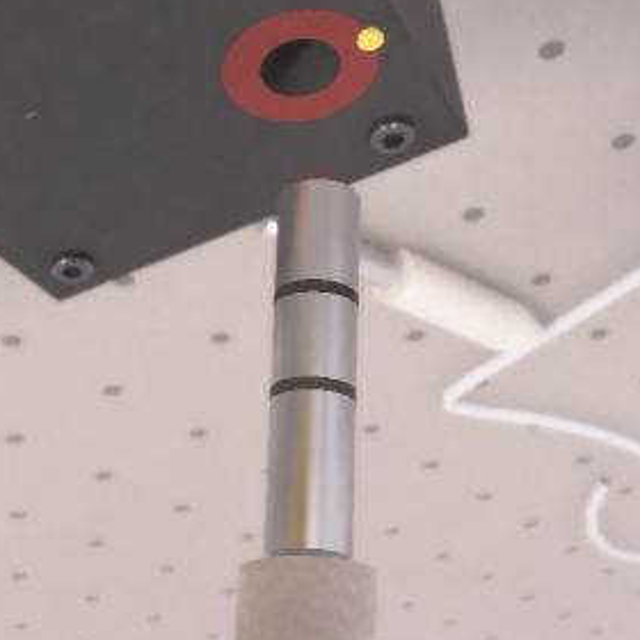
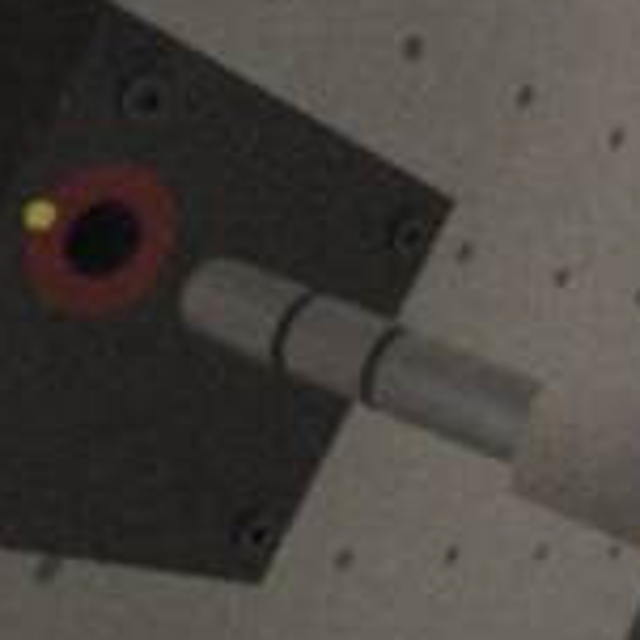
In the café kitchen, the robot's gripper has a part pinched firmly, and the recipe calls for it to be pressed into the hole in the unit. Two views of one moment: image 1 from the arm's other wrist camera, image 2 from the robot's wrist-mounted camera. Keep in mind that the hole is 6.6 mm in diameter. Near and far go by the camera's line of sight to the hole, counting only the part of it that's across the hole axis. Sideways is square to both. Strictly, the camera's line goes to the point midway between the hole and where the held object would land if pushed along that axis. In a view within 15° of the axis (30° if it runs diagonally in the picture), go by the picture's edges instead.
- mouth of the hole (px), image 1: [300, 68]
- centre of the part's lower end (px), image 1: [319, 188]
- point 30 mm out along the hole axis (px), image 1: [352, 395]
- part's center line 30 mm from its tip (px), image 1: [307, 571]
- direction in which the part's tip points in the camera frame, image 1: [0.03, -0.96, 0.26]
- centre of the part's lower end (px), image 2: [201, 290]
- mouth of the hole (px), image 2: [103, 239]
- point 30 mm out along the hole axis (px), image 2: [368, 381]
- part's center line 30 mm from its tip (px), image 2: [548, 432]
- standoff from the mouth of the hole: 12 mm
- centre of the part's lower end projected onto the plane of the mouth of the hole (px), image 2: [104, 238]
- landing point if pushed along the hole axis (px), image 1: [300, 68]

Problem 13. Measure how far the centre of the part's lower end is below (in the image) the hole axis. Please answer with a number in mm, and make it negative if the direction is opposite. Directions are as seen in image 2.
0

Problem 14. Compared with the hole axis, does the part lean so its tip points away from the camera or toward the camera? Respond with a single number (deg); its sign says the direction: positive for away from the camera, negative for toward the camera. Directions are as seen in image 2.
-11.4

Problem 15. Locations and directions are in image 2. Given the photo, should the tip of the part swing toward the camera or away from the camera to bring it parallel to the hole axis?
away
